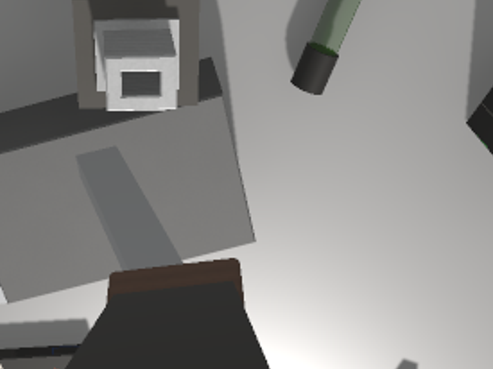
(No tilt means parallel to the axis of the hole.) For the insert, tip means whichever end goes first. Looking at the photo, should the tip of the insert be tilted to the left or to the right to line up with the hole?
To the right.
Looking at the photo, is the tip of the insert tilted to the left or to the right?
To the left.
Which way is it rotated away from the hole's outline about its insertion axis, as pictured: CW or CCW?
CCW
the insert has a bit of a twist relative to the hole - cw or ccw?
ccw
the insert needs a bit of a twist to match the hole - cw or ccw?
cw
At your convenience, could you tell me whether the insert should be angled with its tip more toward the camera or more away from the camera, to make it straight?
Toward
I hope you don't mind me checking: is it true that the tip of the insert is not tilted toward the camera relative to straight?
Yes
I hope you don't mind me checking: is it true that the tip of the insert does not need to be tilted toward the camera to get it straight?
No
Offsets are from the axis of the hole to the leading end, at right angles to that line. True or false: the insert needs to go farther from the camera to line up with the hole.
True
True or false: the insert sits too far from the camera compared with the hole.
False
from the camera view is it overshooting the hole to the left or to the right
to the left
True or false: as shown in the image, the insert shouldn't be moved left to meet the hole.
True
